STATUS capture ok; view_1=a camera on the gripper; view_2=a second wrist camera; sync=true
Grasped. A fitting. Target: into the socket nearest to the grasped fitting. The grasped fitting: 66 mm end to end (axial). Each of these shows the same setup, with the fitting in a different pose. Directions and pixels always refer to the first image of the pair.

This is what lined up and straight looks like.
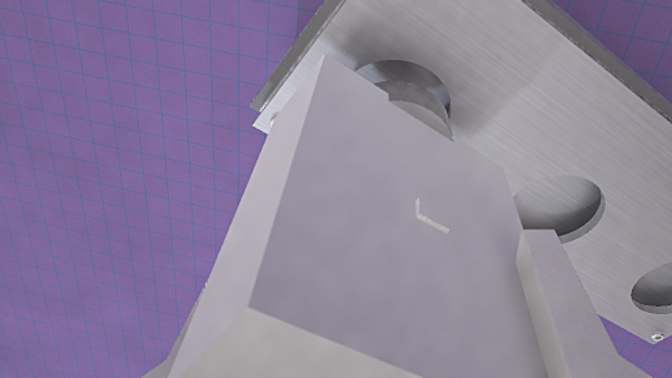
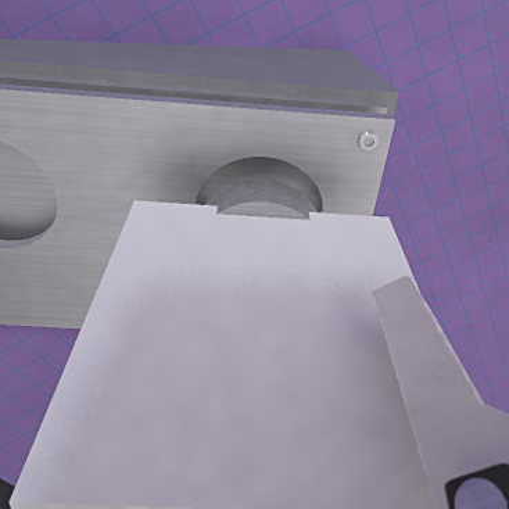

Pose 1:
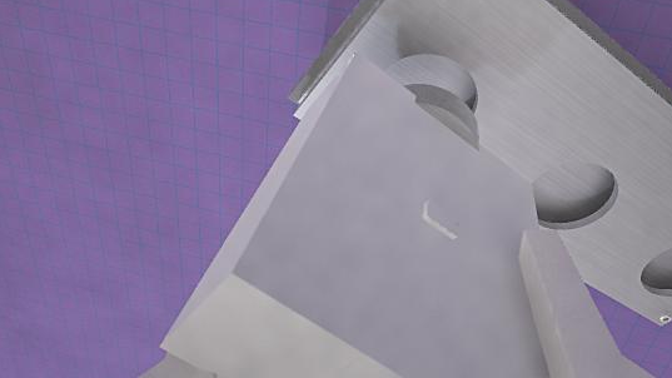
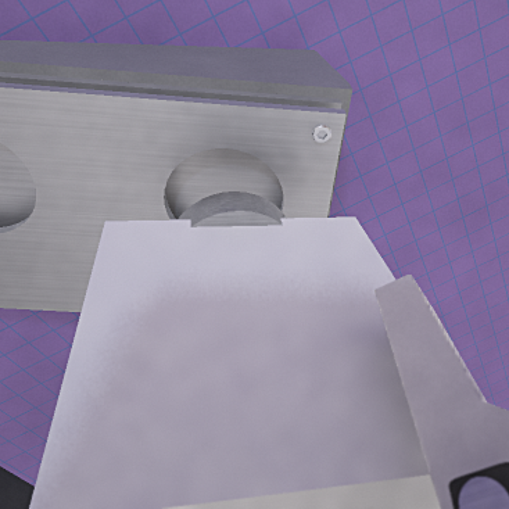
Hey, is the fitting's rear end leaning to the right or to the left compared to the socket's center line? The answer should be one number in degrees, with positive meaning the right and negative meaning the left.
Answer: -9
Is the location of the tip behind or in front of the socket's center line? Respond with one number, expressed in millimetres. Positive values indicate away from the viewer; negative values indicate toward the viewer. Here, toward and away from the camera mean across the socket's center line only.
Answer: -2
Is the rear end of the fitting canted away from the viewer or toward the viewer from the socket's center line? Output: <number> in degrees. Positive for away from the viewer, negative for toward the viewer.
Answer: -3
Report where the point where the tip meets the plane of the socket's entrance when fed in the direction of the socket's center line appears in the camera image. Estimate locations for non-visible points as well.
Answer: (418, 95)
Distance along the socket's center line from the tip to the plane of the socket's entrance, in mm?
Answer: 17 mm

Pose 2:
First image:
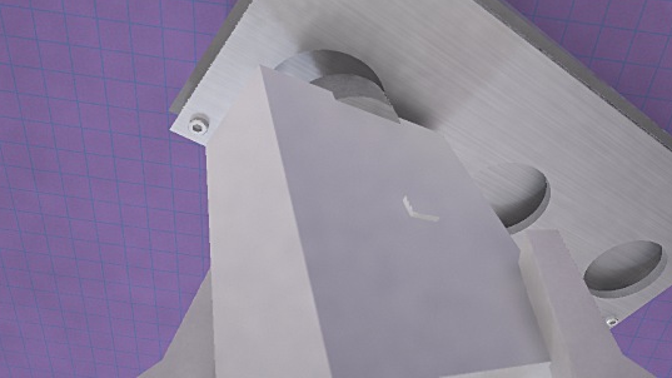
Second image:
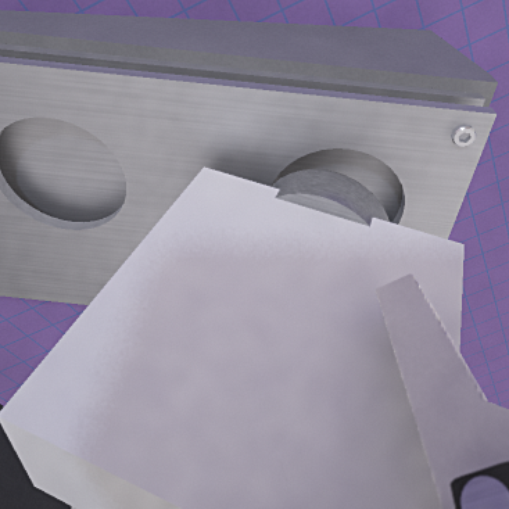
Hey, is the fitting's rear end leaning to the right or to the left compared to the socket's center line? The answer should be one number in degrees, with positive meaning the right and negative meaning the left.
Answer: 17
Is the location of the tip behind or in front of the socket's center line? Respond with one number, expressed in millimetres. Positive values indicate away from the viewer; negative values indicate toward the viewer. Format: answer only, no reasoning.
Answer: 1
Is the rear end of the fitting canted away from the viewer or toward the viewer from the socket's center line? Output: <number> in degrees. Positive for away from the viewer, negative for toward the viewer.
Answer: 6
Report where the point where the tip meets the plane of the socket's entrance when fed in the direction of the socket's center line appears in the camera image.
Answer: (332, 108)
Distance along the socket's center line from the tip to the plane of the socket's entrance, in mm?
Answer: 5 mm

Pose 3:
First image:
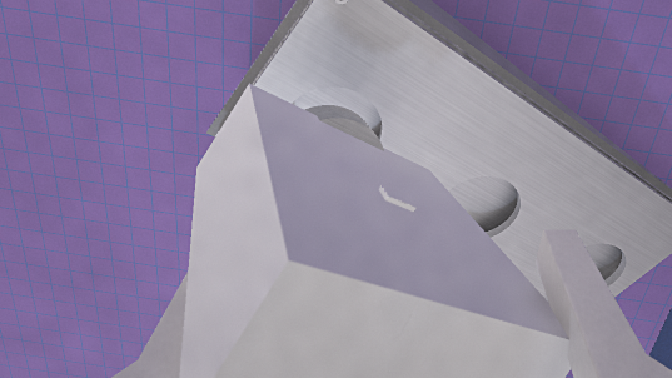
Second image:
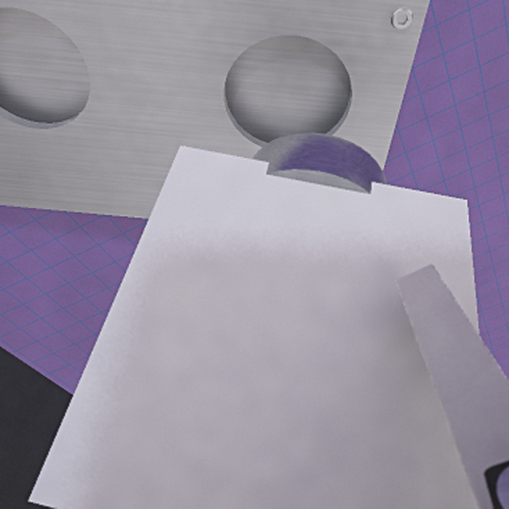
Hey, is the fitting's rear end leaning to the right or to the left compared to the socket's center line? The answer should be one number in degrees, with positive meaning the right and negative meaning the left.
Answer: 15
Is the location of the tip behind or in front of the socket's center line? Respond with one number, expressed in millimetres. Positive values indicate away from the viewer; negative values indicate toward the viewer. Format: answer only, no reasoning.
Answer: -9
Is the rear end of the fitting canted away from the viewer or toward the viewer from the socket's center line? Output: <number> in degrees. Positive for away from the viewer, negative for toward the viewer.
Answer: -11
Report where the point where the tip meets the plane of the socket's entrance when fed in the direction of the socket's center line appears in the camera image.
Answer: (325, 105)
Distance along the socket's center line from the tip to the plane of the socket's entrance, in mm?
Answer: 25 mm
